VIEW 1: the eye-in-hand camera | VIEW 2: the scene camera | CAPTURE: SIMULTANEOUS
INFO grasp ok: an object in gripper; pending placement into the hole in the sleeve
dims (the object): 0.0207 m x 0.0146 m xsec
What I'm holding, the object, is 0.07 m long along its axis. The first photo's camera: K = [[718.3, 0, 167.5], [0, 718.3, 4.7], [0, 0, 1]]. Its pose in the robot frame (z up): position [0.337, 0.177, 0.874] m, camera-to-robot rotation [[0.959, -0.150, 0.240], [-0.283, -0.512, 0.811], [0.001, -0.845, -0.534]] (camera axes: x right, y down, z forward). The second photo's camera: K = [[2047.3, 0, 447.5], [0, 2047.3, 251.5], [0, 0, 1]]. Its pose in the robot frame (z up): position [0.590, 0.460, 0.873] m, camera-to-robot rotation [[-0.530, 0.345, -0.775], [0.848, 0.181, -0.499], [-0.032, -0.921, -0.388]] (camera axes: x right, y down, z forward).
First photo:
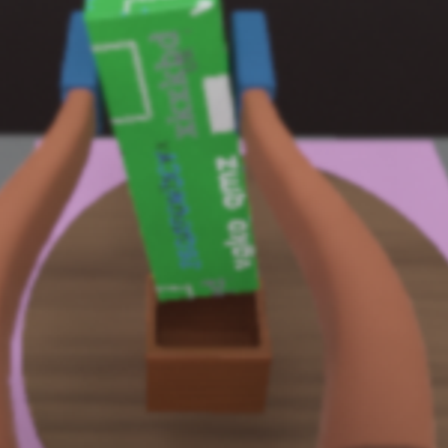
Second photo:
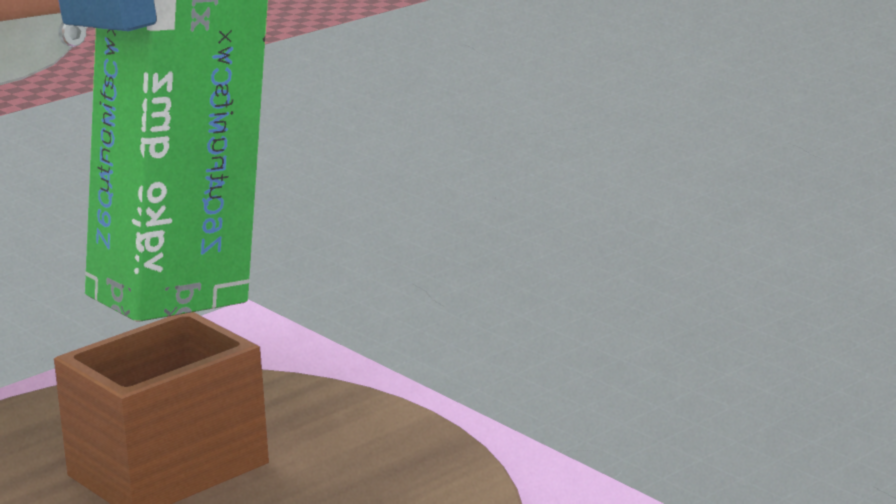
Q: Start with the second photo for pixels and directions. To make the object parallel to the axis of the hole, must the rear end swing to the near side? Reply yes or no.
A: Yes

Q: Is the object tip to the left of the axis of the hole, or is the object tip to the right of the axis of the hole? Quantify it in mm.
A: 2 mm right

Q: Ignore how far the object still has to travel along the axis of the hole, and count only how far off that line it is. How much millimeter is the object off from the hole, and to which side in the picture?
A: 2 mm to the right

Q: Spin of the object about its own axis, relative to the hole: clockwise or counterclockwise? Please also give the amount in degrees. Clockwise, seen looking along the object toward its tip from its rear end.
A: 0°

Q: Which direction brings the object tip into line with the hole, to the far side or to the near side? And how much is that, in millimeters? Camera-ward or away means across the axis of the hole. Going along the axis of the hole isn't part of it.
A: 4 mm to the far side

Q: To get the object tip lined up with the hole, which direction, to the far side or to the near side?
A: Far side

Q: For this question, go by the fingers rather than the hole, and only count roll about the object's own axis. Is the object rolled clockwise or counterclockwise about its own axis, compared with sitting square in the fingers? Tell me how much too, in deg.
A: 0°
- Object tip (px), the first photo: (207,265)
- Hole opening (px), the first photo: (206,313)
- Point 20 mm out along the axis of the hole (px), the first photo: (209,251)
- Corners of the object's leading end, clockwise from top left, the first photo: (159,243), (252,232), (260,290), (158,301)
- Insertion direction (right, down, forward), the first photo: [0.00, 0.85, 0.53]
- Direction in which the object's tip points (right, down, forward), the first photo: [0.16, 0.84, 0.53]
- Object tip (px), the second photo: (166,298)
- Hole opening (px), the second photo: (157,350)
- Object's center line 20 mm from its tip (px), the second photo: (173,172)
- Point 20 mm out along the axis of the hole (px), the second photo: (145,231)
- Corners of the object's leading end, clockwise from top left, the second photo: (82,294), (195,276), (250,303), (136,323)
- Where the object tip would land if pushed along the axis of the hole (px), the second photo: (172,358)
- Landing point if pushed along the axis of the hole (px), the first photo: (206,295)

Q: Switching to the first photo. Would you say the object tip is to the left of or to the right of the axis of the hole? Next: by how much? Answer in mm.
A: 0 mm
